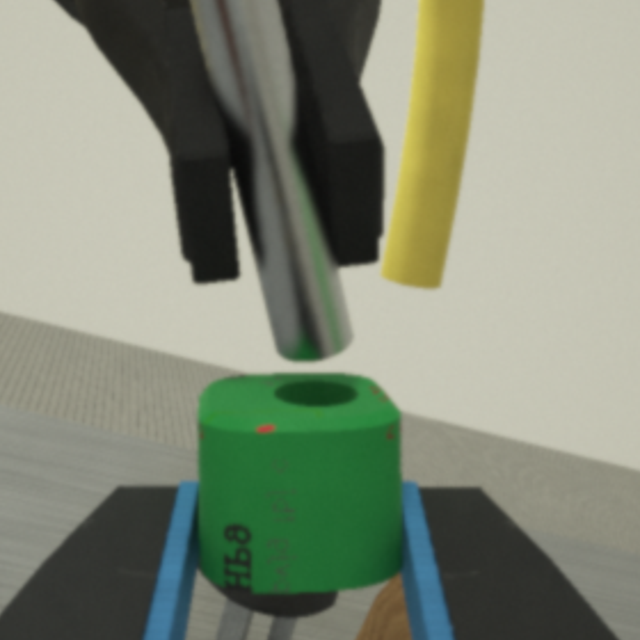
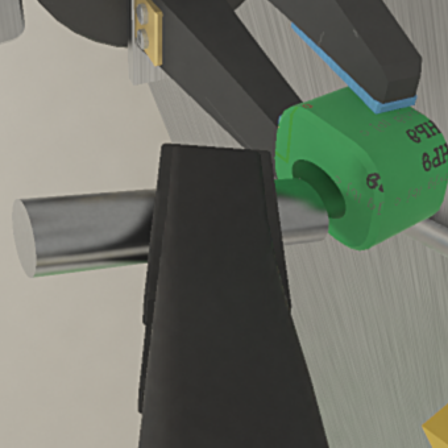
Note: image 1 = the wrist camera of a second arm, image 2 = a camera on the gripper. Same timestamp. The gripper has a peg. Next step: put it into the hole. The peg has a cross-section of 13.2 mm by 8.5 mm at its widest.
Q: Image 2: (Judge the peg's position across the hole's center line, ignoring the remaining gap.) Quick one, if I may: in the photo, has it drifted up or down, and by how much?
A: Down, 2.2 mm
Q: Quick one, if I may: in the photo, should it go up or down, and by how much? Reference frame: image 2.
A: Up, 2.2 mm
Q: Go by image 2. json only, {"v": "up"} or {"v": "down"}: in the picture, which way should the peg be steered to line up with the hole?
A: {"v": "up"}
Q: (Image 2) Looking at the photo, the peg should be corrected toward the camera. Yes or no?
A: No
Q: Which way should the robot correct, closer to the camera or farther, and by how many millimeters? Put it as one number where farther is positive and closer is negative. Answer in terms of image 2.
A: +1.7 mm
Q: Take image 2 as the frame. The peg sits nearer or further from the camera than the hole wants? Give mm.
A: Nearer, 1.7 mm.
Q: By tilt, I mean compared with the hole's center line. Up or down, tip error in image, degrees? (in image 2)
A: Down 15.4°
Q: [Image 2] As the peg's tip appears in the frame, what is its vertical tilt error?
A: Tip tilted down
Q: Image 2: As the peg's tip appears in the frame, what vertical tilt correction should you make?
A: Tip tilted up
